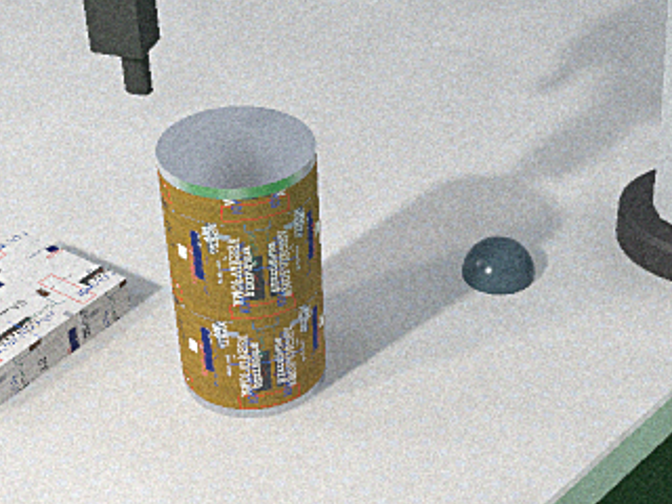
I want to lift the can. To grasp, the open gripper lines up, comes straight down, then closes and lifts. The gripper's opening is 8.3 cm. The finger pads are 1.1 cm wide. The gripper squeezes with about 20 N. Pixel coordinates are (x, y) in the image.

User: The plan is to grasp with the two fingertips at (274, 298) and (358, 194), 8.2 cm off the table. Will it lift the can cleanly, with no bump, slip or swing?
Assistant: No.
